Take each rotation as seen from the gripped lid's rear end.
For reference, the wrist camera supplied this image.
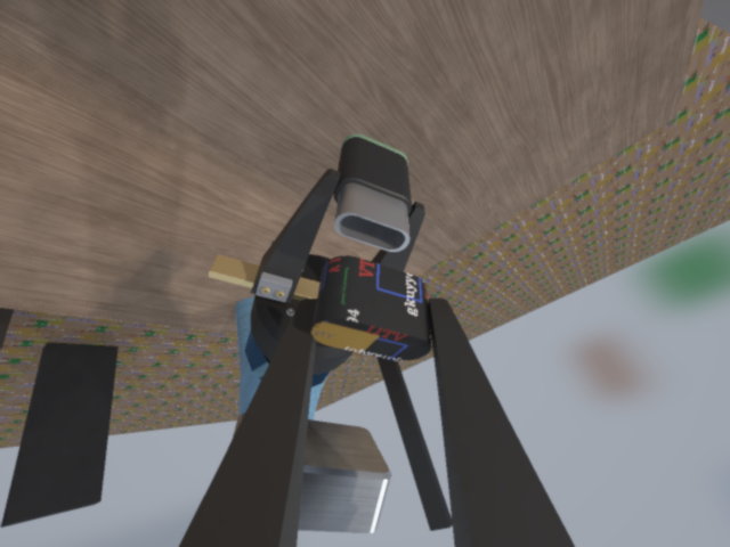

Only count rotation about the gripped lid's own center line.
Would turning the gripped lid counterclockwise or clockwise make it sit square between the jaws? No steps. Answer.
Counterclockwise
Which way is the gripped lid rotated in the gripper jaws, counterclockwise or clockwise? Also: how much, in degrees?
Clockwise, 24°
